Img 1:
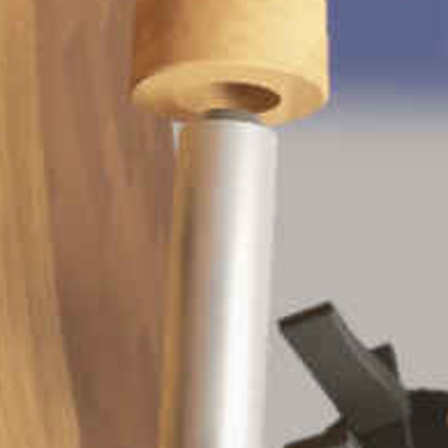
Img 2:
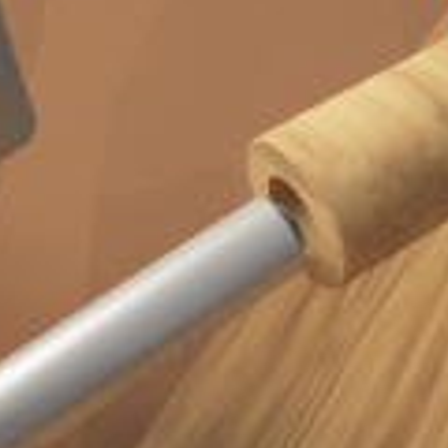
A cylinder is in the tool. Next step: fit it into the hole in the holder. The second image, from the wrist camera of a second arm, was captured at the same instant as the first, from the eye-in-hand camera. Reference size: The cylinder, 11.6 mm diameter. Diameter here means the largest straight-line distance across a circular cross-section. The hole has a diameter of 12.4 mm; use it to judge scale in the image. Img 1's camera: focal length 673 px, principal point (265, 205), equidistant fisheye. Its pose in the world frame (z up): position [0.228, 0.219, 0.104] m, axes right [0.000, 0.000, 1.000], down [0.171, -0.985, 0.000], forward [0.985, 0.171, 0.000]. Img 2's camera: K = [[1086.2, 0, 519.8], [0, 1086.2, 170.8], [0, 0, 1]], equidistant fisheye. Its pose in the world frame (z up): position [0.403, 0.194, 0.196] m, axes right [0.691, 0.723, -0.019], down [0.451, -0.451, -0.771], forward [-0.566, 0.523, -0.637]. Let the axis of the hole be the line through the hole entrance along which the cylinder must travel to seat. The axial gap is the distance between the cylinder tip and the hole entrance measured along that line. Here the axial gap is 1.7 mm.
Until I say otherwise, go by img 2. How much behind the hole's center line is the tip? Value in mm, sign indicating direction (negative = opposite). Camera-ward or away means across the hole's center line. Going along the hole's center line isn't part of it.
-1.2

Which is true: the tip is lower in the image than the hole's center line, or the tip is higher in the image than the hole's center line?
Lower

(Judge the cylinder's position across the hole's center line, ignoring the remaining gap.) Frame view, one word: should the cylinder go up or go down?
up

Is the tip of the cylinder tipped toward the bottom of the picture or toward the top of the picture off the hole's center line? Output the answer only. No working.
Up

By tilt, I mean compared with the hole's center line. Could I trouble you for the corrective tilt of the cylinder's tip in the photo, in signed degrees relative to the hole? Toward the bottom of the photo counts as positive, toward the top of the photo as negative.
+2°

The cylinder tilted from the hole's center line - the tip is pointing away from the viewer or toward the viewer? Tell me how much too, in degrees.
Toward, 1°

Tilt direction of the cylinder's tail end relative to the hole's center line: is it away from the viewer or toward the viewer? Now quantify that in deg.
Away, 1°
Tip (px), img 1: (228, 118)
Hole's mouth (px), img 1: (228, 100)
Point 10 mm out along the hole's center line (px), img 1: (227, 183)
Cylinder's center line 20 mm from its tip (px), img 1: (218, 287)
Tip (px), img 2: (290, 228)
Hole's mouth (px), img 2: (293, 216)
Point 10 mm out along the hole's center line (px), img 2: (232, 251)
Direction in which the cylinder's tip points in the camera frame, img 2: [0.71, -0.49, 0.50]
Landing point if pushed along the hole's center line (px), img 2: (300, 222)
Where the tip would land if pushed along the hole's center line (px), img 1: (228, 104)
